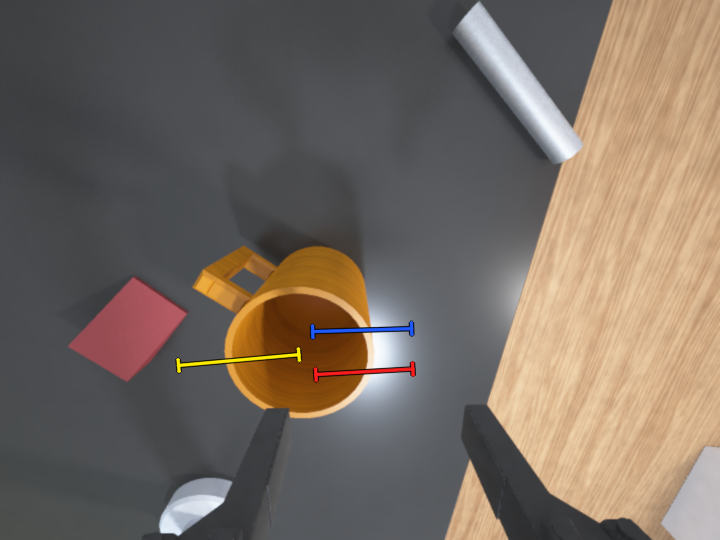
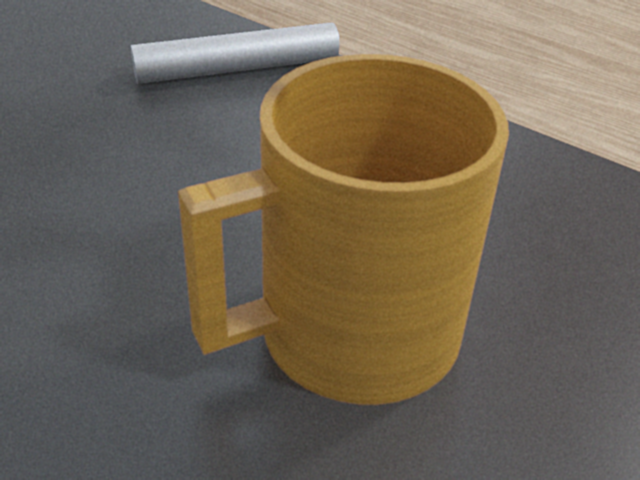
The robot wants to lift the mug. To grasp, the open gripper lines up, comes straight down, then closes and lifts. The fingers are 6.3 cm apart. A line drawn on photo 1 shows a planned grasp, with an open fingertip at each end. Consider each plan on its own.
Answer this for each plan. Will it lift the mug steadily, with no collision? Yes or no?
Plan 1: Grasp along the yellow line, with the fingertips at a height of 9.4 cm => Yes
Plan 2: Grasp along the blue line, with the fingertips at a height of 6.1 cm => Yes
